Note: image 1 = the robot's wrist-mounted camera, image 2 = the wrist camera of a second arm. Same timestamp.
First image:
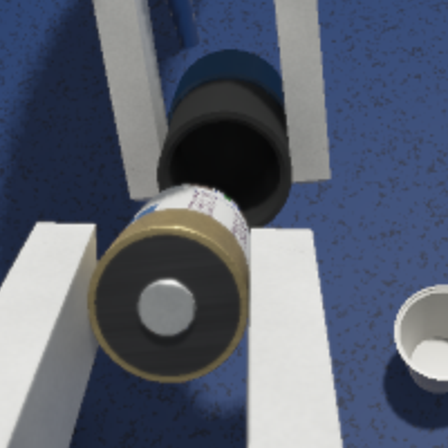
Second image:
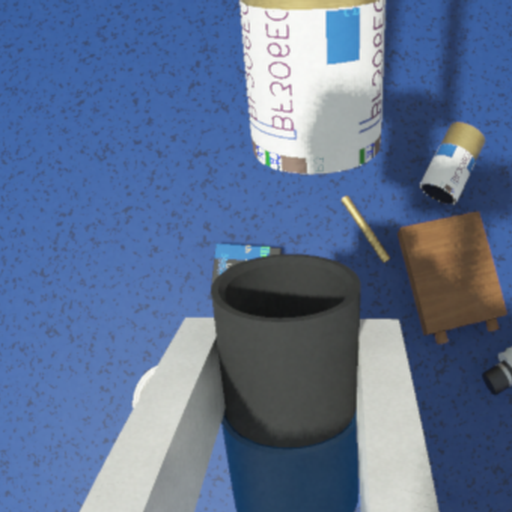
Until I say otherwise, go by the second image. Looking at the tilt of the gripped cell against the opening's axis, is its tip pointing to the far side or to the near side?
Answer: Far side
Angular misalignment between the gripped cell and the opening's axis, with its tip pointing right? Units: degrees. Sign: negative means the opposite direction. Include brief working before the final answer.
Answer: Tip at (316, 145)
20 mm back along its center line: (314, 53)
If it were straight, that would be at (317, 49)
The difference has a component of 3.8 px left
At about 5.24 px/mm, that's 3.8 / 5.24 = 0.7 mm
Its rear end leans asin(0.7 / 20) = 2° that way, so its tip points right
Final answer: 2
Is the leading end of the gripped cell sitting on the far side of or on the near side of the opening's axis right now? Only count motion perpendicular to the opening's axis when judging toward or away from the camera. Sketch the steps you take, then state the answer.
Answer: The second image: tip at (316, 145), opening at (285, 284)
The first image: tip at (190, 244), opening at (224, 176)
Let g be the gap along the axis, d the offset away from the second image's camera, and s the offset to the right in the second image
s ≈ 7.0 mm
In the second image it looks 28.4 mm out along the axis: 0.89 g + 0.45 d - 0.01 s = 28.4
In the first image it looks 15.2 mm out along the axis: 0.34 g + 0.9 d + 0.26 s = 15.2
Solving: g = 30.2 mm, d = 3.4 mm
Final answer: Far side
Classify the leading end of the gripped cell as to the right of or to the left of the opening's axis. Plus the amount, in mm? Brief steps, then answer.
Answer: Tip at (316, 145), opening at (285, 284)
Gap along the axis ≈ 30.3 mm
Pushed straight in, it lands at (317, 276)
Its miss has a component of 31.5 px right
Scale that way ≈ 4.48 px/mm
Offset = 31.5 / 4.48 = 7.0 mm
Final answer: Right, 7.0 mm
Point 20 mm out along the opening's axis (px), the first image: (221, 206)
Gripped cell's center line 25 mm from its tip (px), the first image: (180, 271)
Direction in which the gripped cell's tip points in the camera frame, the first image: [0.00, -0.25, 0.97]
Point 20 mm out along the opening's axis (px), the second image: (283, 197)
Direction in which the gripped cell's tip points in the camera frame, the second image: [-0.01, 0.68, 0.73]
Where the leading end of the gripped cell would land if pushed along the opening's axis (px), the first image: (199, 194)
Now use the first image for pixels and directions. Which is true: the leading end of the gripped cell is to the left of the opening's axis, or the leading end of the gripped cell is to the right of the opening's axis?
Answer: Left
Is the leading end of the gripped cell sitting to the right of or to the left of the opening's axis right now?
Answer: Left
